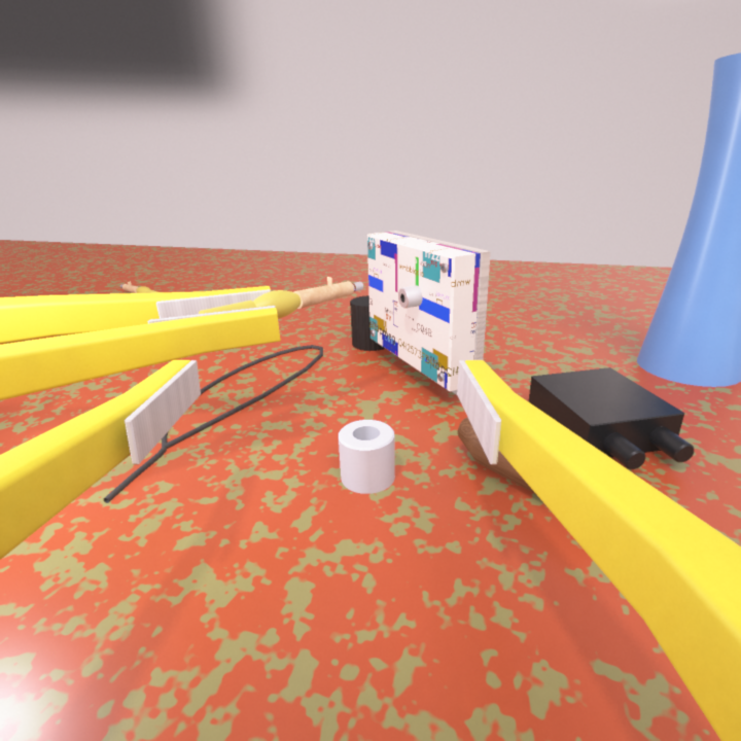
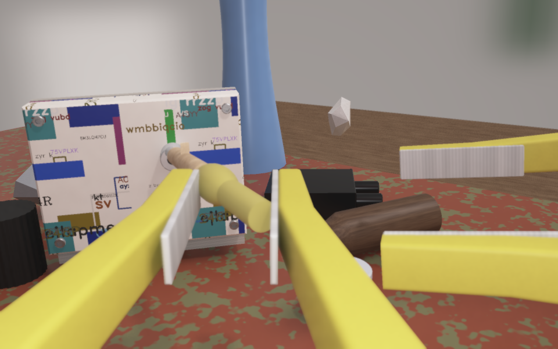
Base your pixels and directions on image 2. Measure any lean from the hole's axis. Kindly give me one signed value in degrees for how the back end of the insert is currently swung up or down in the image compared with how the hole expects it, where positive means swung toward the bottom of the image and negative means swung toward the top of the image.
-2°
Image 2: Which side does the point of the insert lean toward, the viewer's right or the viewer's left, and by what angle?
The viewer's left, 17°
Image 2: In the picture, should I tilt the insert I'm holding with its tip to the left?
No
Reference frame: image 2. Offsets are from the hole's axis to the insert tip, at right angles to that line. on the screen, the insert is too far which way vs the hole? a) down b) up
b
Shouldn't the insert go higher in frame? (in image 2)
No
